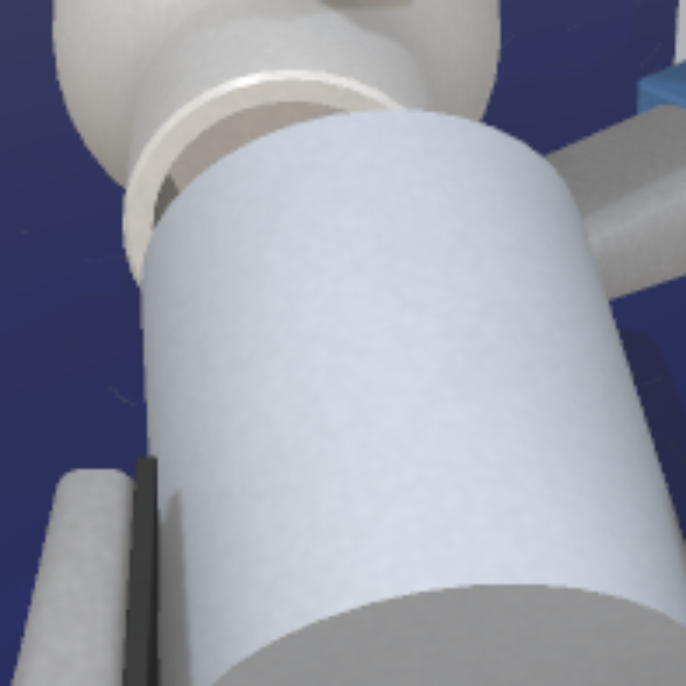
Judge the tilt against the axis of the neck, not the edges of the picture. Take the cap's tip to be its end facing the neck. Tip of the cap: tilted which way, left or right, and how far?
2° to the left

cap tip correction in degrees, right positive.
2

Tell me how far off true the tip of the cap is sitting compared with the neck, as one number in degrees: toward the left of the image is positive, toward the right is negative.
2°

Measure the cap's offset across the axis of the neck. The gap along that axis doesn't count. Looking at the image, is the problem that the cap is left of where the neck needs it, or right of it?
It's right of it.

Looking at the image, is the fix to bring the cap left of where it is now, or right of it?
The fix is to bring it left.

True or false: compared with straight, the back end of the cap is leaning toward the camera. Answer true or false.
false
